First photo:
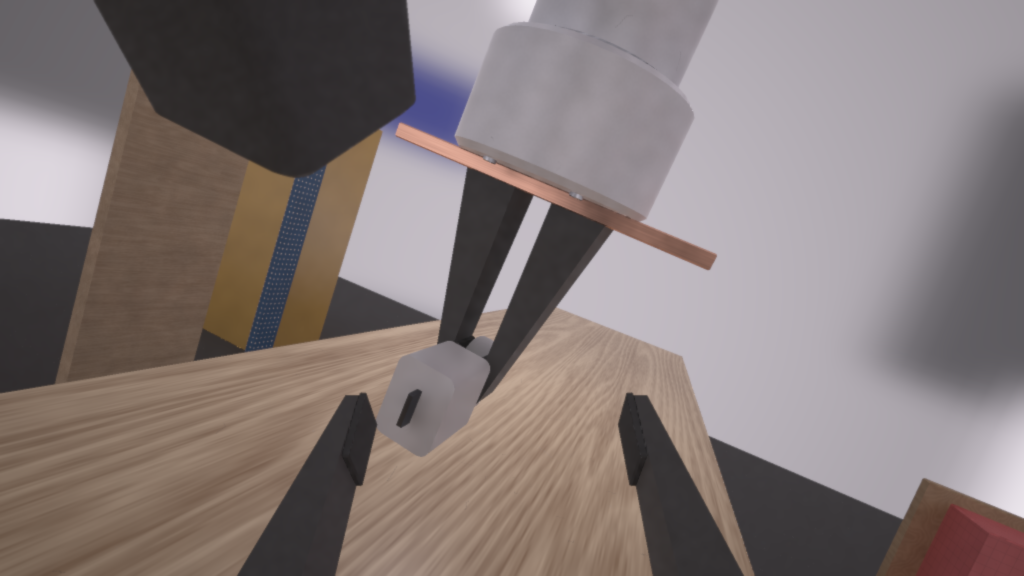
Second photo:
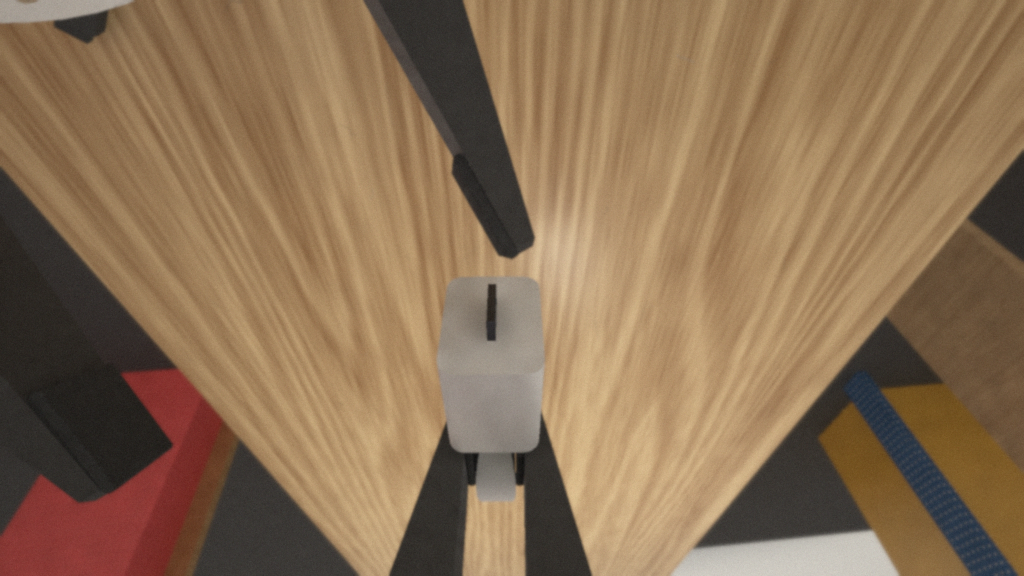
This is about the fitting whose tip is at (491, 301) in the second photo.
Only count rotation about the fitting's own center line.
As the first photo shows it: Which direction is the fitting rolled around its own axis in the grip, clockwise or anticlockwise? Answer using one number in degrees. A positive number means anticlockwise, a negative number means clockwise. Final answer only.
0
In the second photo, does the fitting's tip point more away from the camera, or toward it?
Toward
